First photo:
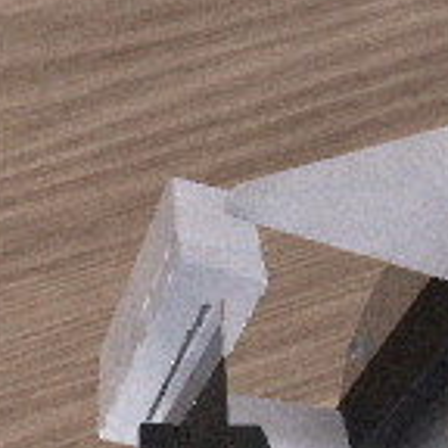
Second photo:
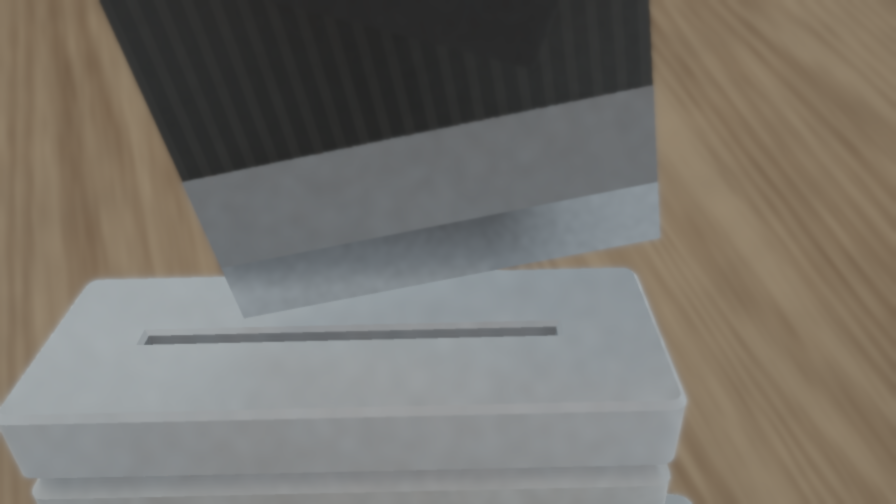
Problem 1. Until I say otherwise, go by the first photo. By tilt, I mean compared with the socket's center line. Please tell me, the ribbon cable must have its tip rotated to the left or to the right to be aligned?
To the left.
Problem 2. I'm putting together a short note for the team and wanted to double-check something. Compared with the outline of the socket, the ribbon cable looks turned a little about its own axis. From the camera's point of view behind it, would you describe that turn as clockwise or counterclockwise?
Counterclockwise
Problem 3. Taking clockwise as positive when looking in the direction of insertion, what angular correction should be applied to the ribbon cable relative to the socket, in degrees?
2°
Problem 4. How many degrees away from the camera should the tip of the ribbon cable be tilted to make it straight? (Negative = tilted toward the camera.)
10°
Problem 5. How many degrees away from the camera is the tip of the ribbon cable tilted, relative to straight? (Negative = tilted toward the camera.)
-10°
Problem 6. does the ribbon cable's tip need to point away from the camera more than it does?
yes
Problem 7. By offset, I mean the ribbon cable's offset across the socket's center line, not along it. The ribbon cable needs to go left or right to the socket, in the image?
Left
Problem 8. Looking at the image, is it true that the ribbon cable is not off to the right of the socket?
No
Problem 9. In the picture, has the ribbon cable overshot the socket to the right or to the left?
It has overshot to the right.
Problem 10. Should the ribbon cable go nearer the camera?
No
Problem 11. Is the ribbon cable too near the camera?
Yes
